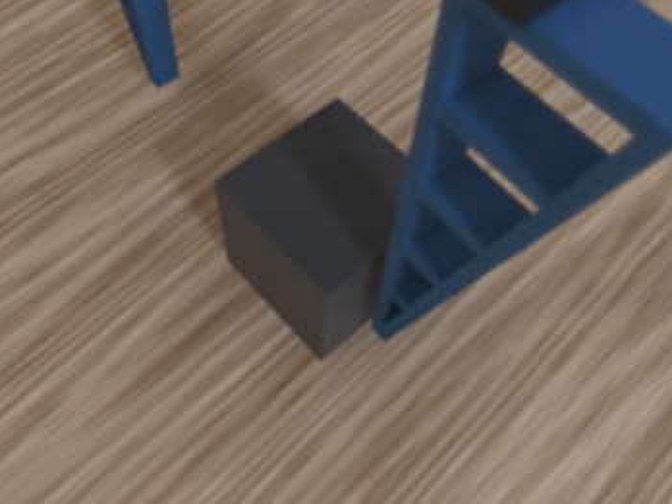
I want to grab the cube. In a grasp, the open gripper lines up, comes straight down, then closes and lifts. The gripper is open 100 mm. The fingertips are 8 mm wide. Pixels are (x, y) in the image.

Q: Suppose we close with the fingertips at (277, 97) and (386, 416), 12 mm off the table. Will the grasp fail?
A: No.
